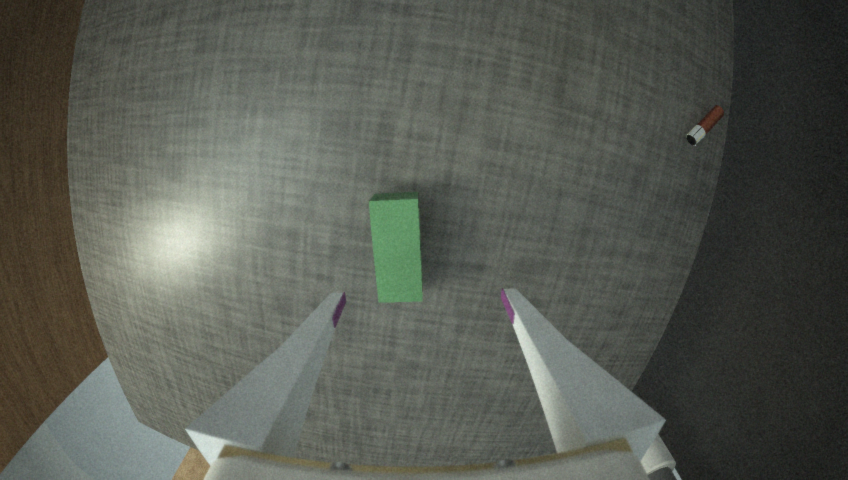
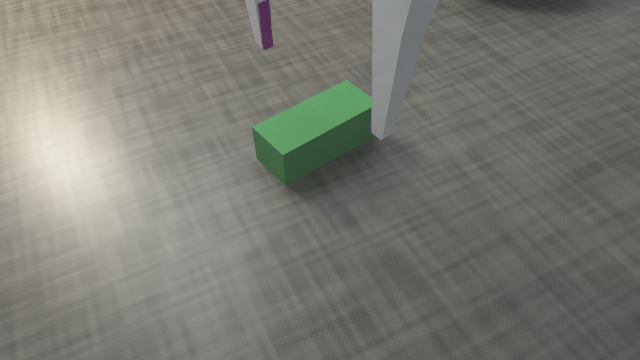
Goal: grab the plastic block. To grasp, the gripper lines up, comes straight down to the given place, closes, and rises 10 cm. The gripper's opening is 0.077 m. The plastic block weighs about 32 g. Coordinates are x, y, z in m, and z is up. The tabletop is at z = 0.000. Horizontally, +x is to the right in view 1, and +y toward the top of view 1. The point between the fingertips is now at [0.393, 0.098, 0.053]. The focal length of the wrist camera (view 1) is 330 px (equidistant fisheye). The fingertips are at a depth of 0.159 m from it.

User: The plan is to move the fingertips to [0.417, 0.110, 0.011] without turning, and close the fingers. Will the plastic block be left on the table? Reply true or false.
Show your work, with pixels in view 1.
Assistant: Open fingertips: [399, 246] and [526, 242]
Their height above the table: 0.011 m
Way in: a finger hits the plastic block at [397, 256].
Answer: true
